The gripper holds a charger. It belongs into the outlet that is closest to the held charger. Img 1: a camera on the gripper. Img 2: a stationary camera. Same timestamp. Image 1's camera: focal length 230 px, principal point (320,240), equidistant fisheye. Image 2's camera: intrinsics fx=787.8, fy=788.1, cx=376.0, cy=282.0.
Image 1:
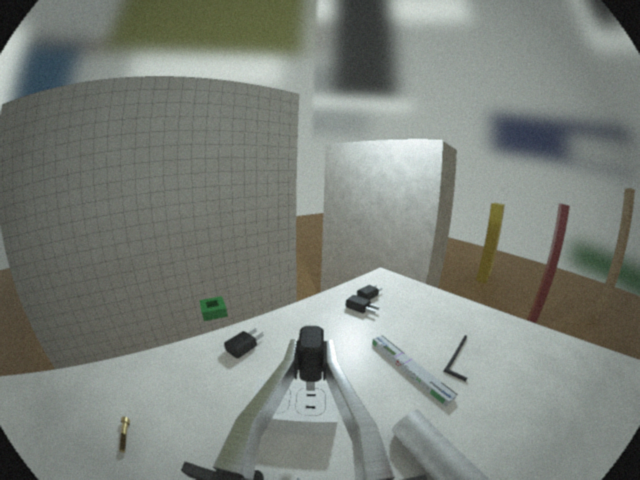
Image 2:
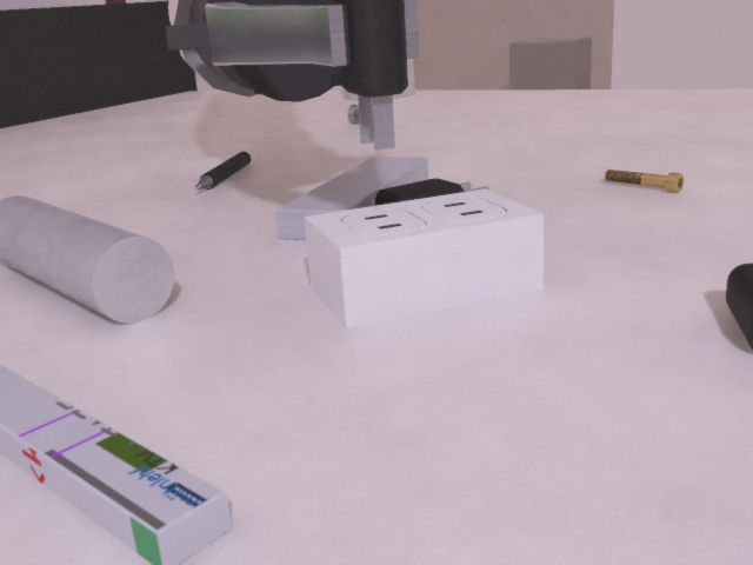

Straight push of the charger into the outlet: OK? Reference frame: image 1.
Yes. It's lined up and straight, so guide it straight in.
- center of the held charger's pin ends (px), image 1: (311,383)
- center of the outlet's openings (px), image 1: (310,401)
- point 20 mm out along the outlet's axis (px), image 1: (310,387)
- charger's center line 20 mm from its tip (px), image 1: (311,366)
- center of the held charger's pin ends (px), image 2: (377,146)
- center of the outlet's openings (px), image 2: (382,221)
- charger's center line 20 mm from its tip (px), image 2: (373,80)
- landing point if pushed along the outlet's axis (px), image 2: (382,221)
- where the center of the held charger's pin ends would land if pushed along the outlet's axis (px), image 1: (310,401)
